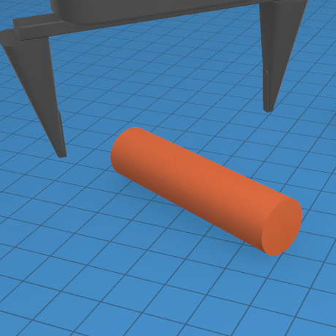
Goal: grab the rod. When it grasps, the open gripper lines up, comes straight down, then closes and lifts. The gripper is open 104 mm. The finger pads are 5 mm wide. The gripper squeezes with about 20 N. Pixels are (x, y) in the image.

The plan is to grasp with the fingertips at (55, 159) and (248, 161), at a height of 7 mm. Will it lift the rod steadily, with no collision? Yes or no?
No
